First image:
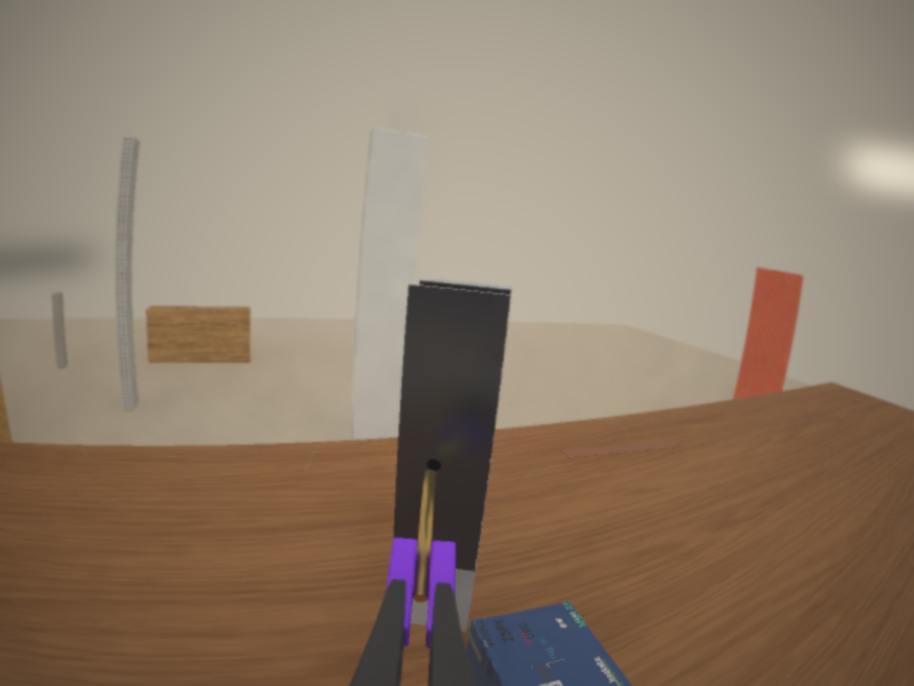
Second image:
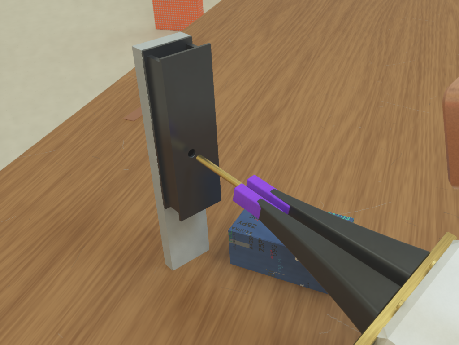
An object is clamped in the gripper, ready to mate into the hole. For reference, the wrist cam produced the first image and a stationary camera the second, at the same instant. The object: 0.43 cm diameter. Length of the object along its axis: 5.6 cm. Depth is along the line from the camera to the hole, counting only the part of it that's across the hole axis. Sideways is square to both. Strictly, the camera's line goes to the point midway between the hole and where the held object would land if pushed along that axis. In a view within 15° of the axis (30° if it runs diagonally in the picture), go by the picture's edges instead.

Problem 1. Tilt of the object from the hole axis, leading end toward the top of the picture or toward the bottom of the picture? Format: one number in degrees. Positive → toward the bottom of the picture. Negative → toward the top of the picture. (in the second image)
-2
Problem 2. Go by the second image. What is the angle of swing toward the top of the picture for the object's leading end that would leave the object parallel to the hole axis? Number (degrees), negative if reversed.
-2
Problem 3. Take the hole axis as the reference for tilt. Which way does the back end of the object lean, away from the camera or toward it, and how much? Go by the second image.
Away from the camera, 14 degrees.
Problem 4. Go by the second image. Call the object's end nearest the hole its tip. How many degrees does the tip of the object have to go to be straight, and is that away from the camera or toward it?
14°, away from the camera
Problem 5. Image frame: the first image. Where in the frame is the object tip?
[430, 473]
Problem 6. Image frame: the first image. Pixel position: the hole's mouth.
[433, 466]
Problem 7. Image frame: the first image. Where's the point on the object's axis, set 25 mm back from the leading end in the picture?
[426, 522]
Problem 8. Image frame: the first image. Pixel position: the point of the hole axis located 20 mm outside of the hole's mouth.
[423, 491]
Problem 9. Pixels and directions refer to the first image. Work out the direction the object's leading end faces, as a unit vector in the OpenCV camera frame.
[0.01, -0.40, 0.92]
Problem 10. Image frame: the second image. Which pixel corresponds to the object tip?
[198, 157]
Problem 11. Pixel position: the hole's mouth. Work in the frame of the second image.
[191, 153]
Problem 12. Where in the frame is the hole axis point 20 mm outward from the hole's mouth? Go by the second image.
[211, 165]
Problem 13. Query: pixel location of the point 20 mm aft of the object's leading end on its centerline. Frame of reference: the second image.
[221, 172]
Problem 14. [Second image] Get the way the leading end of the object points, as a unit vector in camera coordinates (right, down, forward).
[-0.73, -0.50, 0.47]
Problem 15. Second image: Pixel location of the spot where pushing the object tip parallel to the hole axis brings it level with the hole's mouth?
[191, 153]
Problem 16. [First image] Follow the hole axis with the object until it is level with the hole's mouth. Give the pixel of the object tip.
[433, 465]
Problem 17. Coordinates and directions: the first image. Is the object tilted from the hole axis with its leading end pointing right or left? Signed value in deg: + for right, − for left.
-11
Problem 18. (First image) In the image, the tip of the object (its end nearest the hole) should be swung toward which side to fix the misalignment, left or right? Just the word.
right
